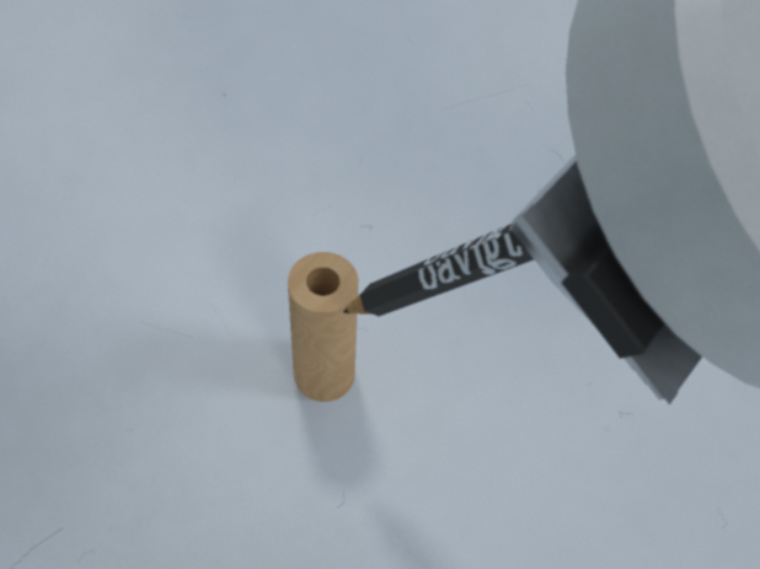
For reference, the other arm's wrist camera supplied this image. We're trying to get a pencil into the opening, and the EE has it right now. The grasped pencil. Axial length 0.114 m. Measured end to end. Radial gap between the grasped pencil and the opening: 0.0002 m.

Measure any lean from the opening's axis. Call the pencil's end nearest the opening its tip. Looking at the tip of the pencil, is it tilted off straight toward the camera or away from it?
Away
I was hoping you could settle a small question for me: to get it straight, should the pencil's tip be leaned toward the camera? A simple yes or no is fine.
Yes
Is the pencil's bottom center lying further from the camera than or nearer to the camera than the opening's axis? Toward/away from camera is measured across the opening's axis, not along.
nearer
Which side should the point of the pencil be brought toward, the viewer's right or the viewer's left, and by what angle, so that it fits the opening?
The viewer's right, 28.6°
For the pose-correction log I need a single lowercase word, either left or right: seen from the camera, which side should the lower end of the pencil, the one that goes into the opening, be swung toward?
right
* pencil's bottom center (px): [344, 311]
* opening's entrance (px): [323, 281]
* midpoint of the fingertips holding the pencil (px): [556, 227]
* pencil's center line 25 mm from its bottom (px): [391, 293]
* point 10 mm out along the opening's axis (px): [322, 262]
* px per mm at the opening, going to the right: 3.5
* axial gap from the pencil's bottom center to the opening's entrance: 0.23 cm
